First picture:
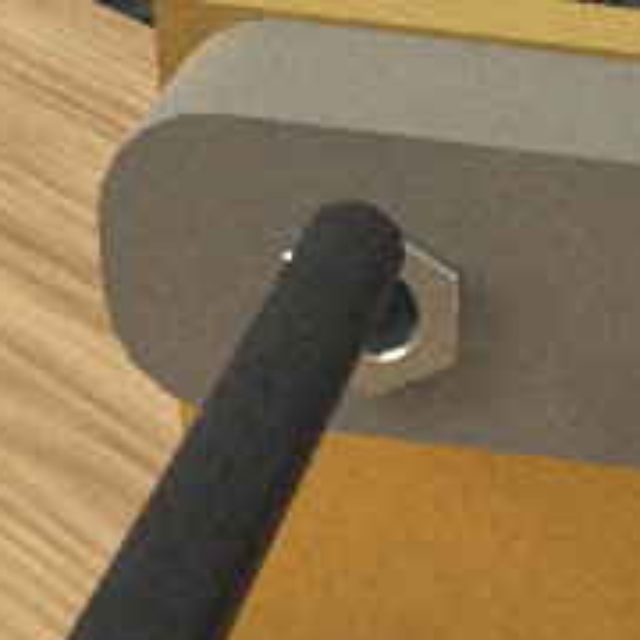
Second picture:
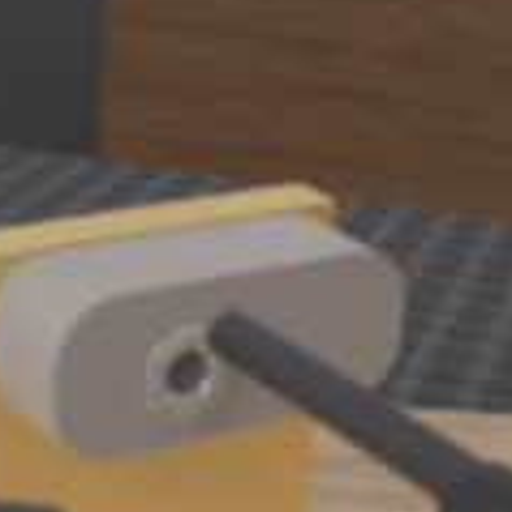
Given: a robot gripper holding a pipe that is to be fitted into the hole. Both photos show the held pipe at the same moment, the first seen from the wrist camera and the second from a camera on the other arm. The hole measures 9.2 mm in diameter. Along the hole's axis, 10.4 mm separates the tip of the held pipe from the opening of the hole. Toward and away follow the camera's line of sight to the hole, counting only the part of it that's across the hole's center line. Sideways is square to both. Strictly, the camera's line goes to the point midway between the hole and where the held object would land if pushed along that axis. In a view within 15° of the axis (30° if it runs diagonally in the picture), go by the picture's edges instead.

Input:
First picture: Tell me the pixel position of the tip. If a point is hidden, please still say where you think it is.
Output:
(355, 248)
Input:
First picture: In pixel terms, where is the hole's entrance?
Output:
(370, 313)
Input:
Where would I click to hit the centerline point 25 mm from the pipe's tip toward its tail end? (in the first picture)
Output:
(280, 389)
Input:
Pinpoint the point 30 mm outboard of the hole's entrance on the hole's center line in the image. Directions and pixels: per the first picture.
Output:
(300, 482)
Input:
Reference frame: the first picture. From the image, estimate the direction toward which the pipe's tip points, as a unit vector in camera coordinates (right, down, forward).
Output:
[0.12, -0.61, 0.78]
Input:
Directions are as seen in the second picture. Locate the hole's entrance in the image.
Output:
(188, 375)
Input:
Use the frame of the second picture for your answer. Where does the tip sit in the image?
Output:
(228, 333)
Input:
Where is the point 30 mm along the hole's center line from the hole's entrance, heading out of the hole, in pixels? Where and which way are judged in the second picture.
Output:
(288, 440)
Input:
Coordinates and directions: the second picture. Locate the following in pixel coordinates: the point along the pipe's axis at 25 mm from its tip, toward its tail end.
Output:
(313, 387)
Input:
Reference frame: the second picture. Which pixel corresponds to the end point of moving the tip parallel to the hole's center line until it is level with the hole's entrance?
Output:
(195, 313)
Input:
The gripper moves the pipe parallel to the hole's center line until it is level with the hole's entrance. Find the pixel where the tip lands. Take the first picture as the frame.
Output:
(377, 198)
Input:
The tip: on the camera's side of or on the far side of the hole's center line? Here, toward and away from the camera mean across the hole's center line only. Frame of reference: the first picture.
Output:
Camera's side
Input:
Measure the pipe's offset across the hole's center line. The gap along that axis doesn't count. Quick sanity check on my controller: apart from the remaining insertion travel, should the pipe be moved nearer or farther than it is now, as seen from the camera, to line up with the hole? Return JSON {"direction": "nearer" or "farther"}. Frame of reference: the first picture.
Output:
{"direction": "farther"}
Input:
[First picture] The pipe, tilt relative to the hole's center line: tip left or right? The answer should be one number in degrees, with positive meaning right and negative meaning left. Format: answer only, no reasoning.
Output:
+2
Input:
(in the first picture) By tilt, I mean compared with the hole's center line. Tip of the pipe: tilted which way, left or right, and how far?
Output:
2° to the right
